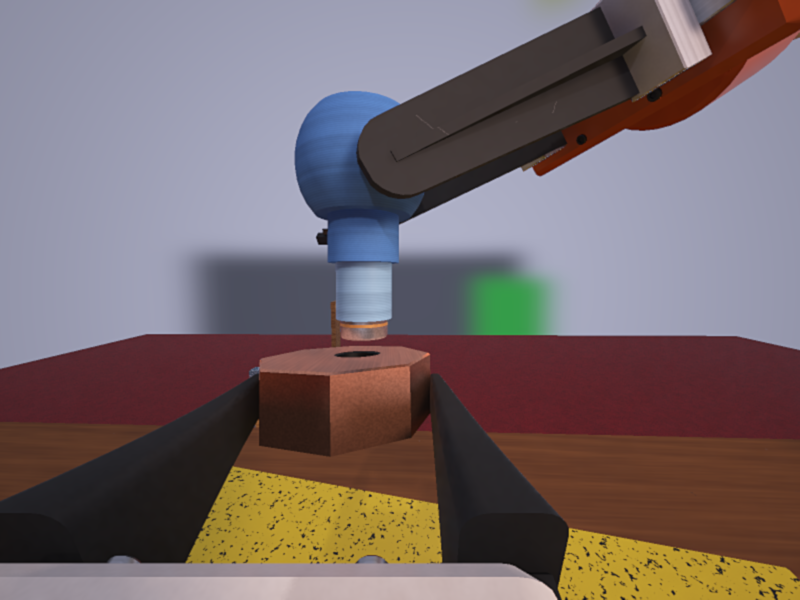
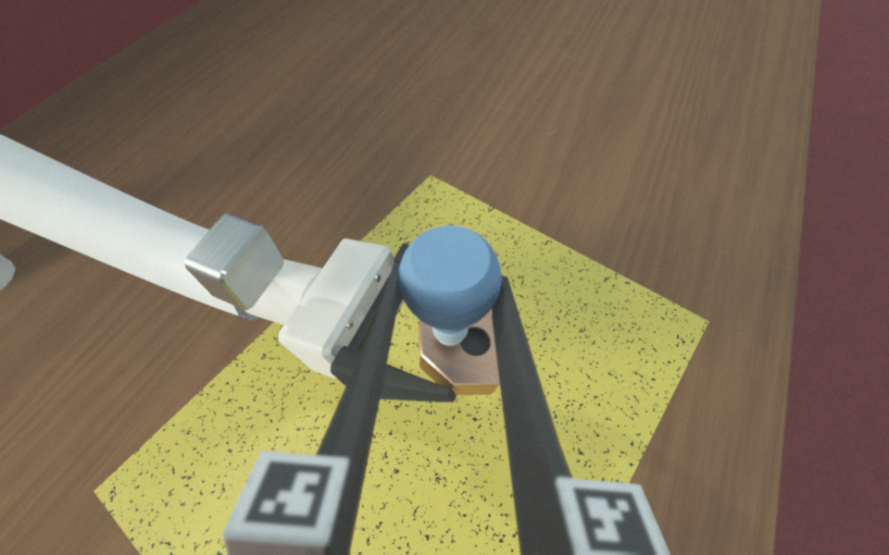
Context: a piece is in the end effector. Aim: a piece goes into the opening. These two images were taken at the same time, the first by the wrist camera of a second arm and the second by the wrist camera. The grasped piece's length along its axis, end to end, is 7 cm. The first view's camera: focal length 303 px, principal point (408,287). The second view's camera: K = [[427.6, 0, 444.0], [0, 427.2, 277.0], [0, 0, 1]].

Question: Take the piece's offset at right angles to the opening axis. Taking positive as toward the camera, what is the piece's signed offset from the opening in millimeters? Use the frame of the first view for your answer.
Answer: +14.1 mm

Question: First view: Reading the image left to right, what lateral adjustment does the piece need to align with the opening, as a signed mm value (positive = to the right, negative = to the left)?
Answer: -2.3 mm

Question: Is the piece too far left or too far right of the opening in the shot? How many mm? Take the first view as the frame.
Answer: Right, 2.3 mm

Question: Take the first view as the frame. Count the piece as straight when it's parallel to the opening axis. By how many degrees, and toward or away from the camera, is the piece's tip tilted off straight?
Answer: 6 degrees, away from the camera.

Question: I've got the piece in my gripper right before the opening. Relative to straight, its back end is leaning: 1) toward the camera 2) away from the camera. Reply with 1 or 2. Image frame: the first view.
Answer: 1
